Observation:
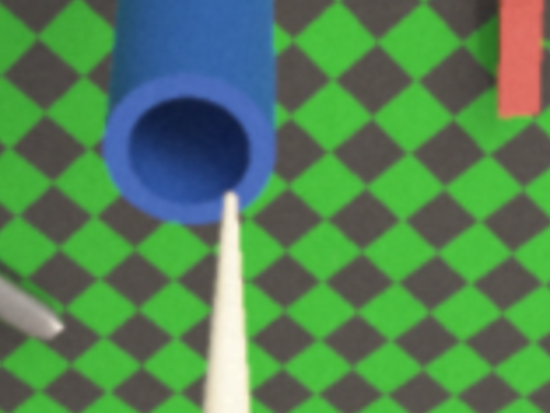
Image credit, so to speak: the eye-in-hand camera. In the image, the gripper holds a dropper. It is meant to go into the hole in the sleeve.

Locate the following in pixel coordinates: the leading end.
(230,198)

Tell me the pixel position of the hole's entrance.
(189,152)

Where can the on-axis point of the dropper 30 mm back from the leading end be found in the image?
(226,399)

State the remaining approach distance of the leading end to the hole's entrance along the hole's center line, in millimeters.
10.6 mm

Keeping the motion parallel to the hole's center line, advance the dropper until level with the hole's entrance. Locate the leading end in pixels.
(231,136)

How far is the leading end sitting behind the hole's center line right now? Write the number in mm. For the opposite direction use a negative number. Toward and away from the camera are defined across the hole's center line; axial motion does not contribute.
-2.1

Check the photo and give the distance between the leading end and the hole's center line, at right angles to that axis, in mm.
4.8 mm
